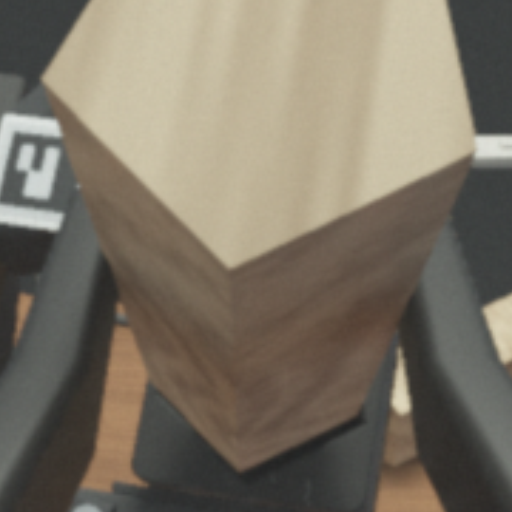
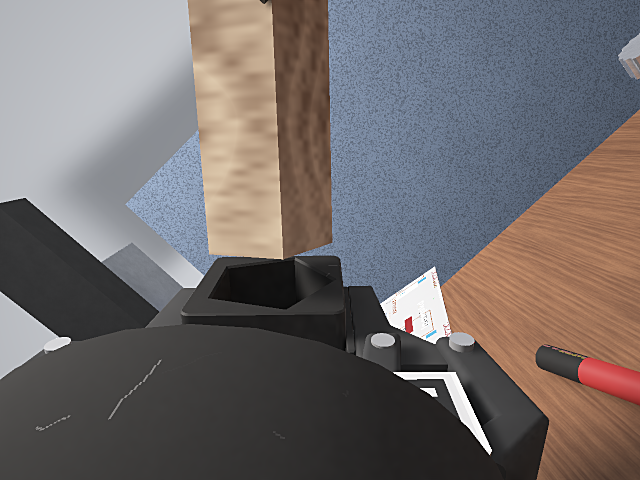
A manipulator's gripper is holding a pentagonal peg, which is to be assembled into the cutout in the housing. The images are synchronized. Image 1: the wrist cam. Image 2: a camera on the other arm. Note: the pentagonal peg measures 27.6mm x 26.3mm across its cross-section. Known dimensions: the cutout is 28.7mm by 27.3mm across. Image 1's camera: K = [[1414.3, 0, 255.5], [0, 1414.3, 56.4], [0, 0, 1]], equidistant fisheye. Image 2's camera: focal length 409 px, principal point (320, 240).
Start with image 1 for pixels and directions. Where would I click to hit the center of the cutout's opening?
(265, 376)
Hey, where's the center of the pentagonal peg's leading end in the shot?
(258, 364)
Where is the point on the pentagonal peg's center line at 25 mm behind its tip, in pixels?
(259, 322)
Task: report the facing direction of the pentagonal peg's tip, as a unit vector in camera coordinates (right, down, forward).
[-0.01, 0.40, 0.92]
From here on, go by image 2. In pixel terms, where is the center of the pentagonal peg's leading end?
(269, 244)
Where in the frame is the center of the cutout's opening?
(271, 279)
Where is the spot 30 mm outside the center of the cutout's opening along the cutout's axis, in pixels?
(263, 152)
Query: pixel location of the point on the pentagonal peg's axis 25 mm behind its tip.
(263, 132)
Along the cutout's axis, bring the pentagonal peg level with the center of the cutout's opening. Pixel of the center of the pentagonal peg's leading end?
(271, 279)
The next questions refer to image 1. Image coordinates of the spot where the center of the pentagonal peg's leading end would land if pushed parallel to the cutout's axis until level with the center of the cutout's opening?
(264, 378)
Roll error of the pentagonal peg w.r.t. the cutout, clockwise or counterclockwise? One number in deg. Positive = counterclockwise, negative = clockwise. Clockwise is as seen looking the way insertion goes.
0
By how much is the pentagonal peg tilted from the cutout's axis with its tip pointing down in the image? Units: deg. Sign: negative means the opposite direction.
-1
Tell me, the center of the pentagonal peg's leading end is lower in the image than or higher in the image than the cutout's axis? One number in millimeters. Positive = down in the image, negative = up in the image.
+0.2
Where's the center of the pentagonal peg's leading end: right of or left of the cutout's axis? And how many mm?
0.0 mm
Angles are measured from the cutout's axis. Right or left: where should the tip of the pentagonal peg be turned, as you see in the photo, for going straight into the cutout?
right
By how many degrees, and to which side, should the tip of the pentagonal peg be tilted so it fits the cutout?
6° to the right
